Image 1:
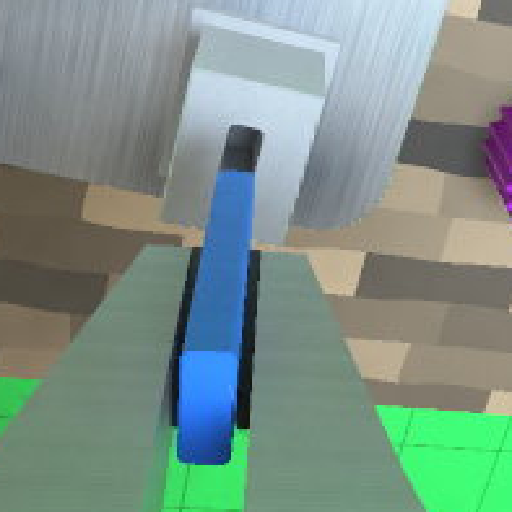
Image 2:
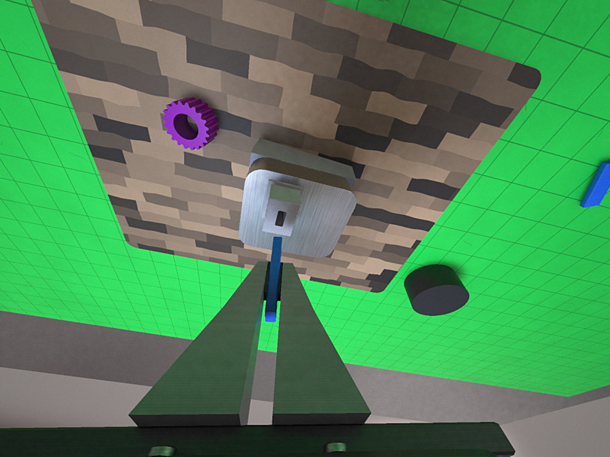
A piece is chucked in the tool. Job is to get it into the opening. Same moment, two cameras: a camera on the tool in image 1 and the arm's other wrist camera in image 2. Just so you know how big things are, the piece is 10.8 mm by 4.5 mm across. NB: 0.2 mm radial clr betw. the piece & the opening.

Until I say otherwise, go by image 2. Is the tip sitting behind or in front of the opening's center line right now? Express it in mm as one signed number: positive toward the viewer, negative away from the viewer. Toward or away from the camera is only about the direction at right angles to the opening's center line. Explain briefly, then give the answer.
Image 2: tip at [277, 243], opening at [280, 218]
Image 1: tip at [234, 212], opening at [239, 162]
Let g be the gap along the axis, d the offset away from image 2's camera, and s the offset to the right in image 2
s ≈ -0.5 mm
In image 2 it looks 12.9 mm out along the axis: 0.59 g + 0.81 d = 12.9
In image 1 it looks 5.9 mm out along the axis: 0.48 g - 0.88 d + 0.05 s = 5.9
Solving: g = 17.8 mm, d = 3.0 mm
So: -3.0
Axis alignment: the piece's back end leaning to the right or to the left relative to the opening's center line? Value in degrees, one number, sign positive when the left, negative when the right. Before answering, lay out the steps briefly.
Tip at [277, 243]
30 mm back along its center line: [272, 295]
If it were straight, that would be at [273, 291]
The difference has a component of 0.7 px to the left
At about 2.35 px/mm, that's 0.7 / 2.35 = 0.3 mm
Its back end leans asin(0.3 / 30) = 1° that way, so its tip points to the right
So: 1
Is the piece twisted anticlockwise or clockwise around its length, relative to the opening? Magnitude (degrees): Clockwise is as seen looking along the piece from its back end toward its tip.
10° anticlockwise
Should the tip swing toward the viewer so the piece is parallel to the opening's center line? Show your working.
Tip at [277, 243]
30 mm back along its center line: [272, 295]
If it were straight, that would be at [273, 291]
The difference has a component of 5.1 px away from the viewer
At about 1.36 px/mm, that's 5.1 / 1.36 = 3.7 mm
Its back end leans asin(3.7 / 30) = 7° that way, so its tip points toward the viewer
So: No
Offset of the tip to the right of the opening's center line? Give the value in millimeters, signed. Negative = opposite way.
-0.5
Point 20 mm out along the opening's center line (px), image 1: [226, 242]
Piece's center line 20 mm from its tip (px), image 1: [222, 294]
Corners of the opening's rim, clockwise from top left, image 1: [230, 122], [266, 130], [247, 200], [212, 193]
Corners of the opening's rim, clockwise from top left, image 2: [278, 210], [286, 212], [282, 226], [274, 225]
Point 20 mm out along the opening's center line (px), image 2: [278, 241]
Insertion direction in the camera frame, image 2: [-0.04, -0.64, 0.77]
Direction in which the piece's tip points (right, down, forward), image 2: [-0.01, -0.73, 0.69]
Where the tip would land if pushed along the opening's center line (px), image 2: [279, 222]
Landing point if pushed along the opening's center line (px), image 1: [244, 143]
